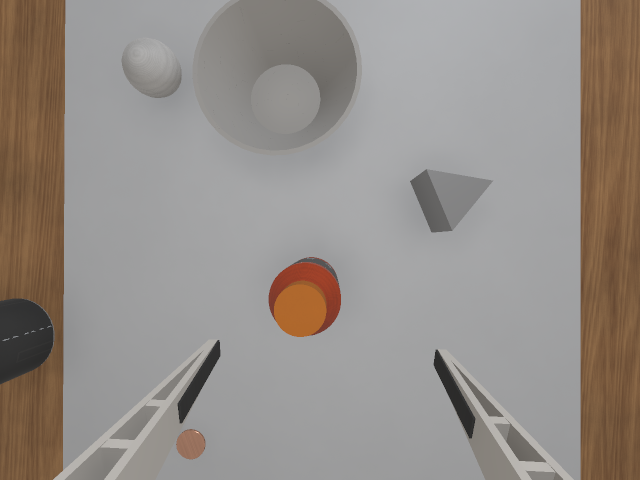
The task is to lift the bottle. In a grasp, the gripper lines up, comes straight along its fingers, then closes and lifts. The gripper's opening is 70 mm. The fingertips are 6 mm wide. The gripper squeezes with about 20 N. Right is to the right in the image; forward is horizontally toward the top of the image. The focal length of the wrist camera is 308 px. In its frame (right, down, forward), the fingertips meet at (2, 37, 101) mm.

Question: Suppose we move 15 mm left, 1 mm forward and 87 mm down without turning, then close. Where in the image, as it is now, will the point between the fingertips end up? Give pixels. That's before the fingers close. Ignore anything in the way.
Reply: (302, 298)

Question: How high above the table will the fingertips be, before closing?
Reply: 79 mm

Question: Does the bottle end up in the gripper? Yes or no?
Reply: Yes
